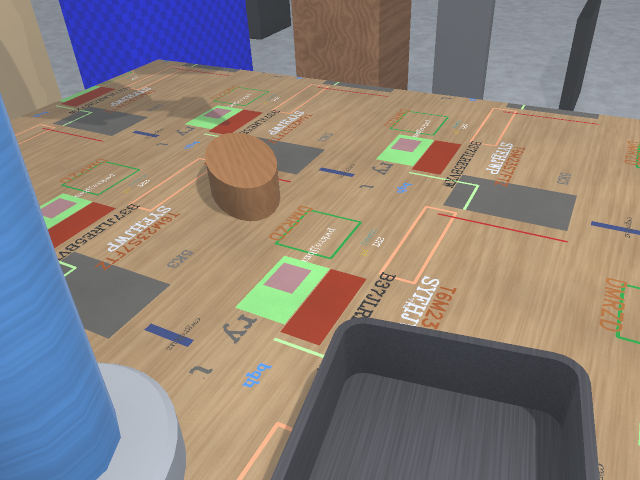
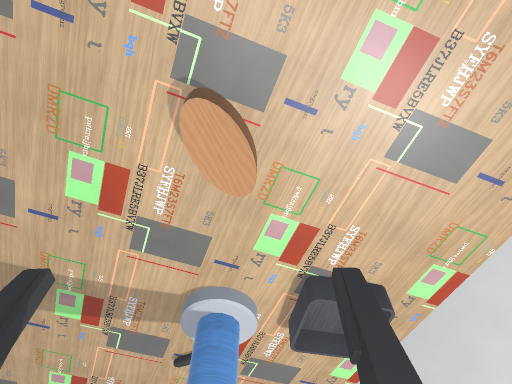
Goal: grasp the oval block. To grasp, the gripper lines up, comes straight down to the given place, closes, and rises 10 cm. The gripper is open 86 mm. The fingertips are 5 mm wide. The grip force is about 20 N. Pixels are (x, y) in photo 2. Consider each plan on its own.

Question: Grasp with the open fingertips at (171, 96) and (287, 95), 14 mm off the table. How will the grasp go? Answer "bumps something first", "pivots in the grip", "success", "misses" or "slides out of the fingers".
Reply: slides out of the fingers

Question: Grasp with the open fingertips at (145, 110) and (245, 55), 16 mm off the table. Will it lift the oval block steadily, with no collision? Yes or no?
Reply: No

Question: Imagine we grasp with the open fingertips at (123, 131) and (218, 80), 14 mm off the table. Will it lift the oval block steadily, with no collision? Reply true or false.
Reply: false

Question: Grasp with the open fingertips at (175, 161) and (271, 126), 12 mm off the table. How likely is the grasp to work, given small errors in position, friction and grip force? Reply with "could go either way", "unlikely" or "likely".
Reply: likely

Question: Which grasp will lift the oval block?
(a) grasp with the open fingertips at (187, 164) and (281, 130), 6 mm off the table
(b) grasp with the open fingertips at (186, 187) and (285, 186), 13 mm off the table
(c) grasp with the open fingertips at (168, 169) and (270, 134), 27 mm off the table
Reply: (a)

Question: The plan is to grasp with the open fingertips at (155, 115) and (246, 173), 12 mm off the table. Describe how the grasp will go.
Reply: A finger hits the oval block on the way in.
